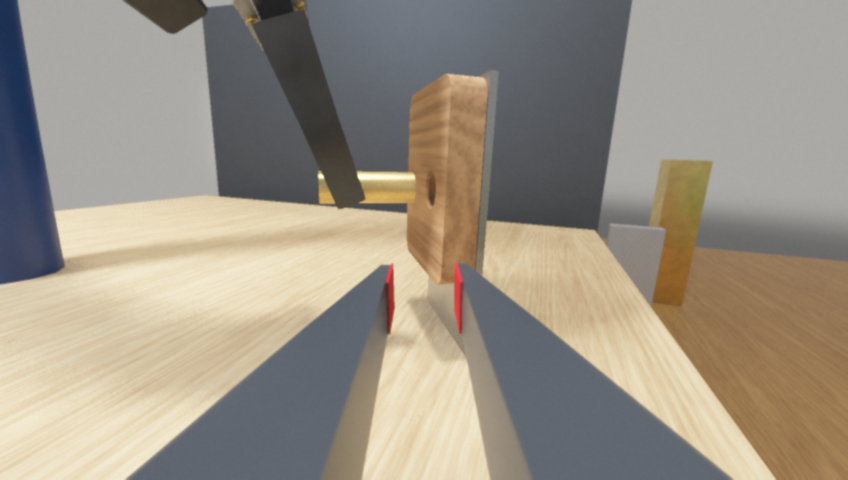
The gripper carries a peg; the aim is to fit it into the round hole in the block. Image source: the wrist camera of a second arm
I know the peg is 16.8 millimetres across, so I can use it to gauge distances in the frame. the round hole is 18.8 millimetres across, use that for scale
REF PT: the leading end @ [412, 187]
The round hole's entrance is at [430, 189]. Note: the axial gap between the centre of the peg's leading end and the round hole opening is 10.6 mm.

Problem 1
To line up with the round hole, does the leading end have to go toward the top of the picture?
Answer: no
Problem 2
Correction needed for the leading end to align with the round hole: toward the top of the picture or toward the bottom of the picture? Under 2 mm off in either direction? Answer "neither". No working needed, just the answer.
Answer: neither
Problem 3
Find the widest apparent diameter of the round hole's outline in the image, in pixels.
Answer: 33 px
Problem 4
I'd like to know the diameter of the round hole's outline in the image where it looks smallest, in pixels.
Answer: 9 px
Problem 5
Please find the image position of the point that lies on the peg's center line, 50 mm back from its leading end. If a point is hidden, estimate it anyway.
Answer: [319, 187]
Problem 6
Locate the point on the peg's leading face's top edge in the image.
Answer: [412, 172]
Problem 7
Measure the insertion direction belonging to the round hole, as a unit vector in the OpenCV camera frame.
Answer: [0.97, -0.02, 0.26]
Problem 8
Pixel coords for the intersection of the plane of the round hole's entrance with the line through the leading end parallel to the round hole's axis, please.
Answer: [430, 187]
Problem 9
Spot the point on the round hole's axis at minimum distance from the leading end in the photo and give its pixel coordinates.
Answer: [412, 189]
